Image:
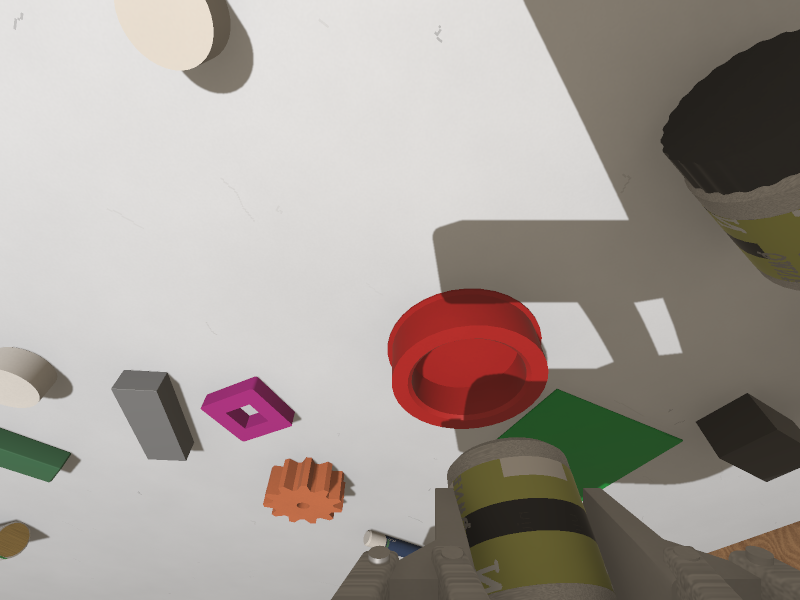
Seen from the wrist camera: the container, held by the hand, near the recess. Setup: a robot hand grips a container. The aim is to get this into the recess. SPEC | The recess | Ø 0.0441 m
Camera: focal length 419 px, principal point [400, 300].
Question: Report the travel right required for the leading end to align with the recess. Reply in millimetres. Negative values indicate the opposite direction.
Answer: -6.8
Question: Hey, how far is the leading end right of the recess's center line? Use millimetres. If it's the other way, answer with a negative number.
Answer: 6.8
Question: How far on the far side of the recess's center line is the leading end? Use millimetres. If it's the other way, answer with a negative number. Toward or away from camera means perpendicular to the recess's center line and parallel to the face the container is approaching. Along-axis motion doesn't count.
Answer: 3.0
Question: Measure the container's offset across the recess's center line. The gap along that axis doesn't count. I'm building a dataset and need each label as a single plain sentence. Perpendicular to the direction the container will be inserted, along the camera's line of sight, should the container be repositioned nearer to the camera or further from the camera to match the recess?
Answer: It should be repositioned nearer to the camera.
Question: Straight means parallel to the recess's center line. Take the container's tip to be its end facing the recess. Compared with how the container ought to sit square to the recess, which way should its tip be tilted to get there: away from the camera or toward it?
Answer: Away from the camera
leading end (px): [504, 465]
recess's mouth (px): [469, 383]
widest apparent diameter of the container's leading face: 106 px
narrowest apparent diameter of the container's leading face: 51 px
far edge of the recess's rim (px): [476, 417]
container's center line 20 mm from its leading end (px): [520, 532]
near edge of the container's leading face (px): [500, 438]
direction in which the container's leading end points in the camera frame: [-0.04, -0.65, 0.76]
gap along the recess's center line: 33.3 mm
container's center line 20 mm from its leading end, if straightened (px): [518, 531]
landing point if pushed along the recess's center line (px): [487, 385]
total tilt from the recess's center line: 3°
